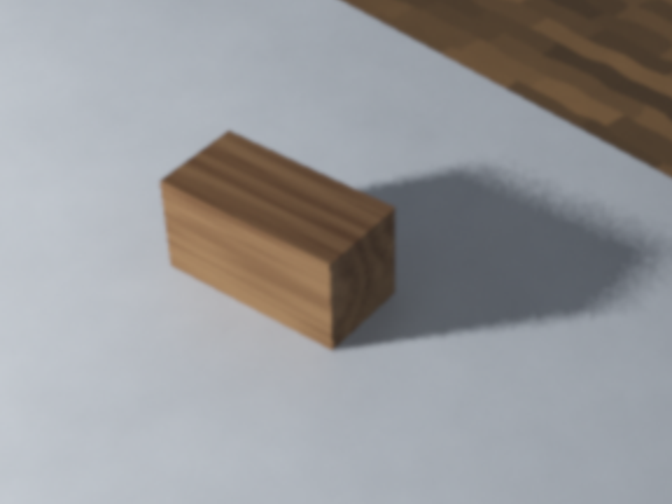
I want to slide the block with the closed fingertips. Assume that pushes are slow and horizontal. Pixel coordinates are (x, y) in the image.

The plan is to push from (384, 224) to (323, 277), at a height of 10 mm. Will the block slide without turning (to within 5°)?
No.
